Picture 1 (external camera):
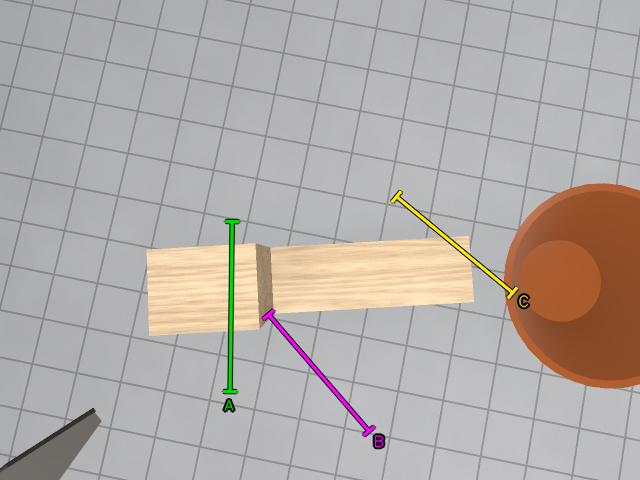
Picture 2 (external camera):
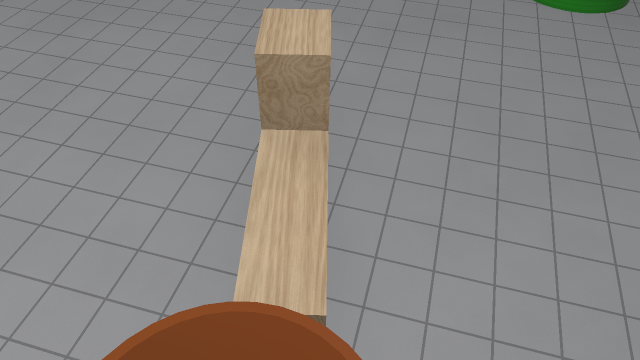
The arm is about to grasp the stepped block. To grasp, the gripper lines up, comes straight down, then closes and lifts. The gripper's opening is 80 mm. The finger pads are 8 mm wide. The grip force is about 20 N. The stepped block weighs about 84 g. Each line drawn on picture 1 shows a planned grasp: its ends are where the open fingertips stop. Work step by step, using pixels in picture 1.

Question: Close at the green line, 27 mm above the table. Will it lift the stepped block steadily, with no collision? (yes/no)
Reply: Open fingertips: (232, 221) and (230, 391)
Way in: clear.
The fingers overlap it by 32 mm from their tips.
Width at the pads: 34 mm
Once gripped, the pads press on it about 5° from head-on.
Weight: about 84 g
Center of mass: (286, 279), 25 mm horizontally from the middle of where it's gripped
The pads can hold that.
Answer: yes
